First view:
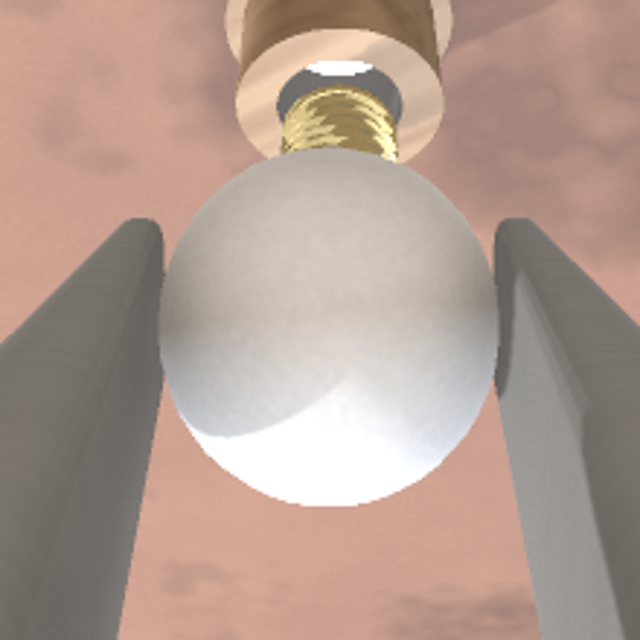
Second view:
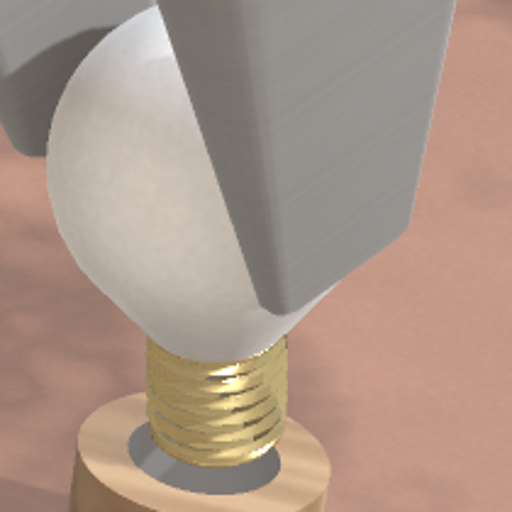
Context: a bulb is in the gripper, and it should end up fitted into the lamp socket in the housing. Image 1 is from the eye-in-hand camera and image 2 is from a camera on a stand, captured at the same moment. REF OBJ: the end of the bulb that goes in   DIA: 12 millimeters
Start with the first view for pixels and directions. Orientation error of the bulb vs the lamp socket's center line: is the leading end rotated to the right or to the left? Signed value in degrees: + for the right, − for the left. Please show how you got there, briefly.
Leading end at (340, 132)
30 mm back along its center line: (327, 338)
If it were straight, that would be at (344, 396)
The difference has a component of 15.6 px to the left
At about 12.46 px/mm, that's 15.6 / 12.46 = 1.3 mm
Its rear end leans asin(1.3 / 30) = 2° that way, so its leading end points to the right
=> +2

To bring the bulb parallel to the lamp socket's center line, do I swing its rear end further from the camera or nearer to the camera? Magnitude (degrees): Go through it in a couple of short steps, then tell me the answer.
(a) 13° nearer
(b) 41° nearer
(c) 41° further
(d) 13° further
If it were straight, the bulb would be seen about 45° from end-on
It's seen about 32° from end-on
Its rear end leans 45 - 32 = 13° nearer to the camera, so its leading end points further from the camera
=> d

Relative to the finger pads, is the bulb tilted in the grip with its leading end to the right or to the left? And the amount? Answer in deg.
right, 3°

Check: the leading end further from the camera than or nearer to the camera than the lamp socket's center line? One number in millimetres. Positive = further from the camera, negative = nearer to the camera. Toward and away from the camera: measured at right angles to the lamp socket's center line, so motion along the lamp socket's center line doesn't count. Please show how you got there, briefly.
The first view: leading end at (340, 132), lamp socket at (339, 107)
The second view: leading end at (216, 425), lamp socket at (204, 454)
Let g be the gap along the axis, d the offset away from the first view's camera, and s the offset to the right in the first view
s ≈ 0.1 mm
In the first view it looks 2.5 mm out along the axis: 0.7 g + 0.72 d = 2.5
In the second view it looks 0.7 mm across the axis (right is positive): 0.68 d - 0.74 s = 0.7
Solving: g = 2.4 mm, d = 1.1 mm
=> +1.1
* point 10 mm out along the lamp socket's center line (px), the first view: (340, 180)
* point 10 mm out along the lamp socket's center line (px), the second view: (220, 352)
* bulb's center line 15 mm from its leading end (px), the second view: (216, 287)
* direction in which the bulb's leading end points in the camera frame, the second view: [0.08, 0.73, 0.68]
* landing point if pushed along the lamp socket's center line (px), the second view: (212, 450)
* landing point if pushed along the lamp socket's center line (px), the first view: (340, 114)
